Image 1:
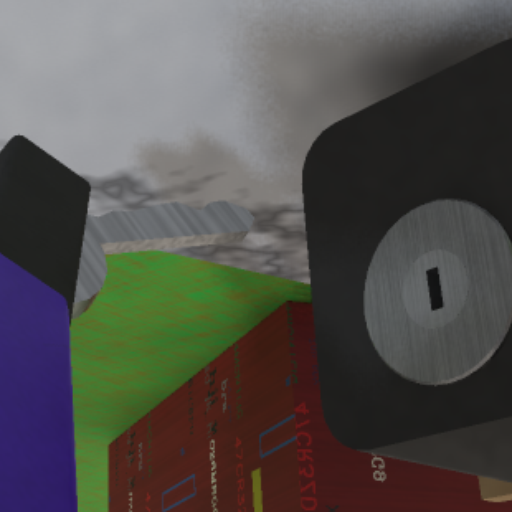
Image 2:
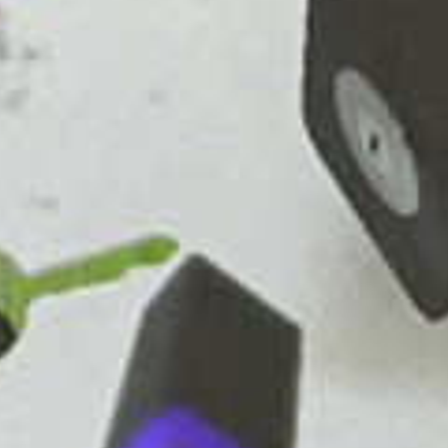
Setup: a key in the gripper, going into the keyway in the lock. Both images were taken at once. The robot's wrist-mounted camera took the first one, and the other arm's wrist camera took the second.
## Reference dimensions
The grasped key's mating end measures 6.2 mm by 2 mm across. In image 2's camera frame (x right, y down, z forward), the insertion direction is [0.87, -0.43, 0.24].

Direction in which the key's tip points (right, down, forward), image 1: [0.72, 0.04, 0.69]
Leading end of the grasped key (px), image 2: [175, 243]
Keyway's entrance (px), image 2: [374, 143]
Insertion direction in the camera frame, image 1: [0.76, 0.32, 0.56]
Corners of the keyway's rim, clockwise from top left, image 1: [426, 270], [437, 266], [444, 307], [431, 311]
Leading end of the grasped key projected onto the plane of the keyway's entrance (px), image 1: [432, 284]
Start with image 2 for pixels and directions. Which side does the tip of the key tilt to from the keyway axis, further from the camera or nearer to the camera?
Further
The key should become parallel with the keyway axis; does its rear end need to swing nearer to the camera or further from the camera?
Further
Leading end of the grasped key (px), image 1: [247, 218]
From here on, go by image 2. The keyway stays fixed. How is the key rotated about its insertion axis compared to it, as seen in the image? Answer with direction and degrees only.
counterclockwise 28 degrees
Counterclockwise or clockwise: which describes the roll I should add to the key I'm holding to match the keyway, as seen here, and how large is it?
Clockwise, 28°.
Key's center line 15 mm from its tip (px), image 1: [167, 224]
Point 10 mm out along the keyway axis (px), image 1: [393, 274]
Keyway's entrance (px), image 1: [434, 288]
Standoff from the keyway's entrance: 40.1 mm
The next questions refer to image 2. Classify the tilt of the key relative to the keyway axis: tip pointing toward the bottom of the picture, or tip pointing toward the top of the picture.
Down
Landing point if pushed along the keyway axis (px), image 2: [375, 147]
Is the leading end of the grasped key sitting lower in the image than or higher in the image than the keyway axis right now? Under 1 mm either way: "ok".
ok
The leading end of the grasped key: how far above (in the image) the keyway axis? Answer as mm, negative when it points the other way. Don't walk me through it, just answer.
-0.6
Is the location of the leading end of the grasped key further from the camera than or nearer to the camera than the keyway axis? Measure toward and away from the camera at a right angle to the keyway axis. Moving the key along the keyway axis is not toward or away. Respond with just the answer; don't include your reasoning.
Further
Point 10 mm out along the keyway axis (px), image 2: [326, 167]
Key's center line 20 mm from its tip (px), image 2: [73, 276]
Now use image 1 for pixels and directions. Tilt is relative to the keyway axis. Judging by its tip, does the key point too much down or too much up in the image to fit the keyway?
up
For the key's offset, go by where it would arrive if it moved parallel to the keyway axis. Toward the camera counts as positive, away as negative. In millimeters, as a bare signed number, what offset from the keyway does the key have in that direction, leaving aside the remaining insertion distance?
-0.7
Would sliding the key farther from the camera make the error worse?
Yes
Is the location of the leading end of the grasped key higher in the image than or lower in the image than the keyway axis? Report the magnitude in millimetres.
Higher, 0.6 mm
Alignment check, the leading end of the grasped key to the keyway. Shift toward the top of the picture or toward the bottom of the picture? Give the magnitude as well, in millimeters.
Down, 0.6 mm
